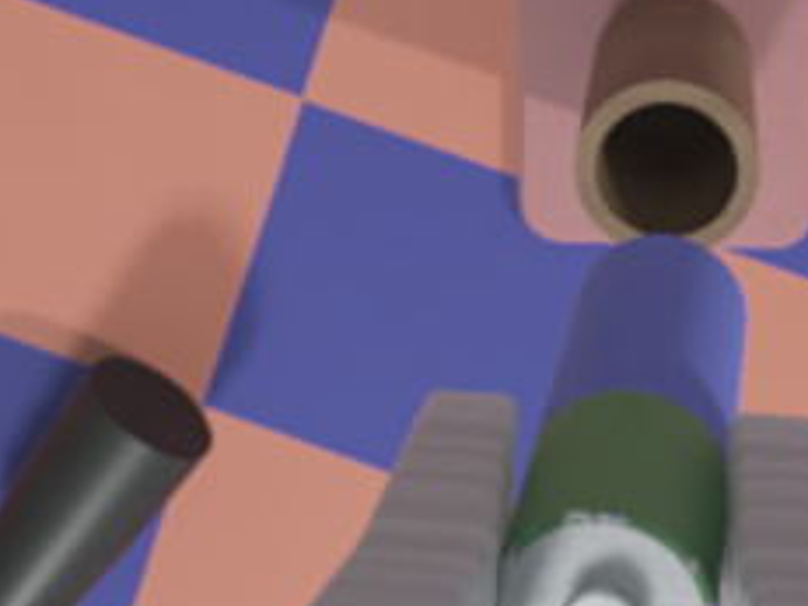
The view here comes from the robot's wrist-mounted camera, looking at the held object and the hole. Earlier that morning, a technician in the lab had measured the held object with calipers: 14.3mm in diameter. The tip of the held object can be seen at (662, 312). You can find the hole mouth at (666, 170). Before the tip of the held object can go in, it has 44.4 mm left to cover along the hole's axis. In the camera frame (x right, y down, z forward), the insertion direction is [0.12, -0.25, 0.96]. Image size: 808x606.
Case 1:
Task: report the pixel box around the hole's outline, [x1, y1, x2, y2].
[595, 101, 738, 237]
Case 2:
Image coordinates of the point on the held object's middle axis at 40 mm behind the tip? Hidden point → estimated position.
(616, 540)
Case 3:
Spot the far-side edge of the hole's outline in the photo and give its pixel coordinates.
(662, 238)
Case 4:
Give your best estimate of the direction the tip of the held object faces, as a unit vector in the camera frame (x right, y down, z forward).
[0.17, -0.25, 0.95]
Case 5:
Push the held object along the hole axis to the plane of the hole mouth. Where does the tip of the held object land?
(670, 148)
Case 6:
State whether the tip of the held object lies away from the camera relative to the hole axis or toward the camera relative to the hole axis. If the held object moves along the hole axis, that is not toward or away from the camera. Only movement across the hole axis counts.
Toward
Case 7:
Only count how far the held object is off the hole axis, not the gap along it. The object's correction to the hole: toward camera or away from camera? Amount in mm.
Away from camera, 2.4 mm.
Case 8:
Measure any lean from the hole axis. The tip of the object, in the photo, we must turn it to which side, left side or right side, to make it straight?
left
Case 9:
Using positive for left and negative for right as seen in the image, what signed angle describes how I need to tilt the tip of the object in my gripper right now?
3°
